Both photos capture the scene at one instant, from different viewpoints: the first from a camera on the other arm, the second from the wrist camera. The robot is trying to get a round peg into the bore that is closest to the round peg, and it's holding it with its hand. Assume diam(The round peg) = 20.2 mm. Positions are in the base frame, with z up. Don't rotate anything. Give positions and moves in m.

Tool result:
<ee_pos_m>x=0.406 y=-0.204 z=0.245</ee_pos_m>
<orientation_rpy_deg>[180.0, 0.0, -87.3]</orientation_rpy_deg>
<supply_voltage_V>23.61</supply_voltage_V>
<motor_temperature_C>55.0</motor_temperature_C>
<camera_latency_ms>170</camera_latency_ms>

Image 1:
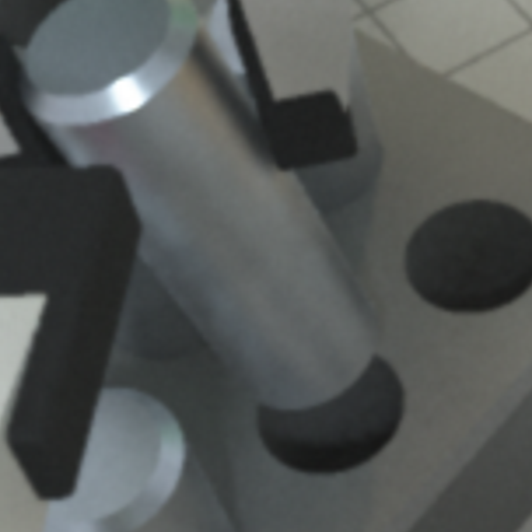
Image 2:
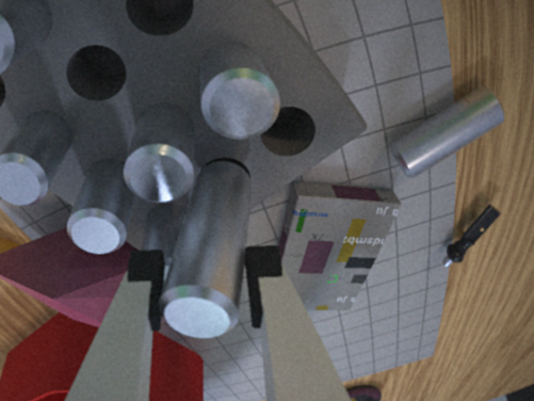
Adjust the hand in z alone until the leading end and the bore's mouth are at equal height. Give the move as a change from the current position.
x=0.000 y=0.000 z=-0.008
